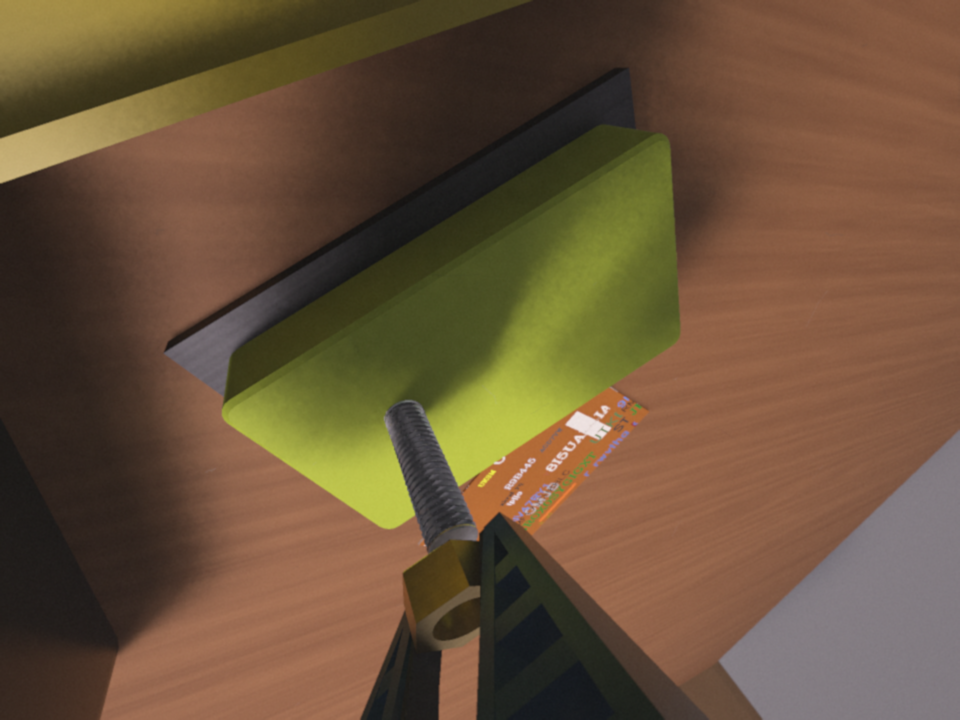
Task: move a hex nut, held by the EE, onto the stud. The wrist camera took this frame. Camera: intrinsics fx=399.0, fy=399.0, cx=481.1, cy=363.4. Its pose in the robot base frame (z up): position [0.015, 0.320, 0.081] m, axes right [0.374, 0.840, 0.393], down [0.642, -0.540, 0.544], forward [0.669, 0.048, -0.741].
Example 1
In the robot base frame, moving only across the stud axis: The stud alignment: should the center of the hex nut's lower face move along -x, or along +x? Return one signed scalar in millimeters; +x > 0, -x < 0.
-0.2

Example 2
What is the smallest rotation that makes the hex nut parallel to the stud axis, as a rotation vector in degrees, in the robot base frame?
[1, 2, 0]

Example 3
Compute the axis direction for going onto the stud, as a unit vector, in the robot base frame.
[0.00, 0.00, -1.00]

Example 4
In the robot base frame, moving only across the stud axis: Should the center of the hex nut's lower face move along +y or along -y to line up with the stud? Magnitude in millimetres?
2.3 mm +y

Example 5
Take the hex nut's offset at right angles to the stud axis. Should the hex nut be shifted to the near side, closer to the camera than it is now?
Yes

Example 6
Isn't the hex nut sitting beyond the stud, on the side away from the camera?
Yes

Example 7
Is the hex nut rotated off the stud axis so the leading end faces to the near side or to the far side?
far side

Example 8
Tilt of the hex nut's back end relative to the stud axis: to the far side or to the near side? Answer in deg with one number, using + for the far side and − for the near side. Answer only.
-2
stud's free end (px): (454, 544)
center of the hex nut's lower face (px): (447, 570)
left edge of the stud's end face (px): (429, 556)
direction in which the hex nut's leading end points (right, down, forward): [-0.40, -0.51, 0.76]
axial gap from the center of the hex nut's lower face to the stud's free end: 2.6 mm
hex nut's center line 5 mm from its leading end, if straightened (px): (460, 606)
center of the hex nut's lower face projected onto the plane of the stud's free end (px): (441, 553)
